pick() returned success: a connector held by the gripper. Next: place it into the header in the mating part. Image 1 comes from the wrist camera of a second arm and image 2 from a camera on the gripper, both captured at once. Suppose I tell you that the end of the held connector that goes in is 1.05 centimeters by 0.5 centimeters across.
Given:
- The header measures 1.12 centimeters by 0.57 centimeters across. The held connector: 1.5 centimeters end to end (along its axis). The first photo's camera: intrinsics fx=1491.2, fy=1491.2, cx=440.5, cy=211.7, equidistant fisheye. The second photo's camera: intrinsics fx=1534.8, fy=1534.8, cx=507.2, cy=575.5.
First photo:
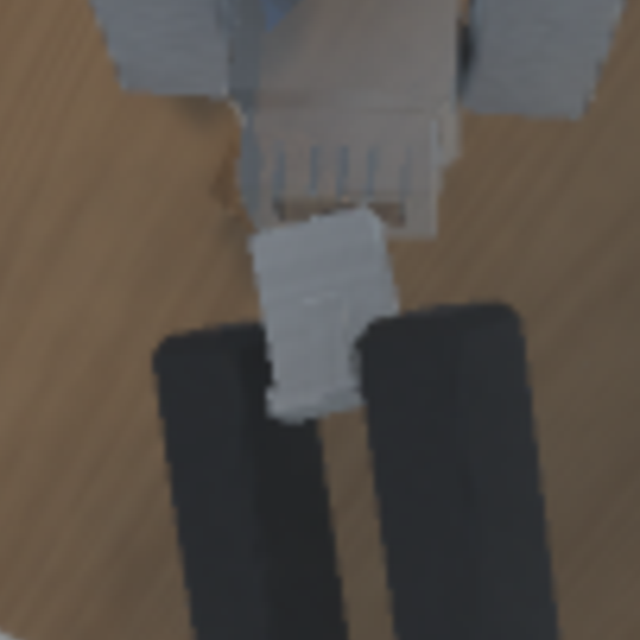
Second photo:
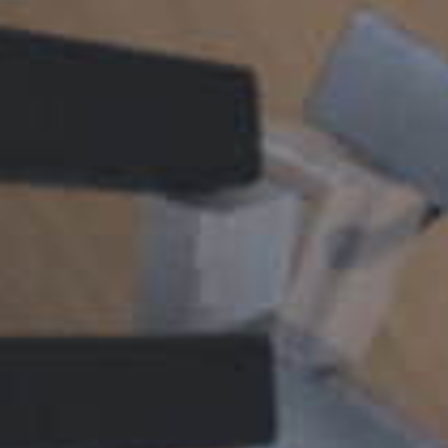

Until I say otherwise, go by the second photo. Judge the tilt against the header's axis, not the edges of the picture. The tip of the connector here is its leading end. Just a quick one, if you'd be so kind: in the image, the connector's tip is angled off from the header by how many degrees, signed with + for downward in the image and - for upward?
-12°
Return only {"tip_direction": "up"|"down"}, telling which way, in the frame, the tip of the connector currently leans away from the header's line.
{"tip_direction": "up"}
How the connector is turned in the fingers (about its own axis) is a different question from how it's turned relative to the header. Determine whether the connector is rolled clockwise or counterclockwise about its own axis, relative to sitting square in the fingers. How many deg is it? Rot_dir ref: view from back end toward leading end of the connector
22° clockwise
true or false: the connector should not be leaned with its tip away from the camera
false
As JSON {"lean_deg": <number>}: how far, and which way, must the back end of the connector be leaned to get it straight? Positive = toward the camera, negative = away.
{"lean_deg": 9}
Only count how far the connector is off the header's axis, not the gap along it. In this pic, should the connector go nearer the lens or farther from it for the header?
Farther
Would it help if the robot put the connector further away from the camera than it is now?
Yes
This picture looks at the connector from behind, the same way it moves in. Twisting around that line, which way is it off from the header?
Counterclockwise.
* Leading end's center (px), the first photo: (315, 226)
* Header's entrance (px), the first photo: (339, 213)
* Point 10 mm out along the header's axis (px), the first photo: (330, 323)
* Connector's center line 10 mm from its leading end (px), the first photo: (337, 339)
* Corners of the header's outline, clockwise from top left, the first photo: (271, 198), (401, 203), (405, 226), (280, 222)
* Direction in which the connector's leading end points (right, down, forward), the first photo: [-0.20, -0.93, 0.29]
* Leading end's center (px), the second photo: (270, 240)
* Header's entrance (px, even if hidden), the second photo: (248, 242)
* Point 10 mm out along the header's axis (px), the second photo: (198, 240)
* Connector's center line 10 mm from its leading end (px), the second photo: (204, 261)
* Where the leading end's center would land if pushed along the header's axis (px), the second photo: (281, 241)
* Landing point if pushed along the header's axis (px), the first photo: (318, 200)
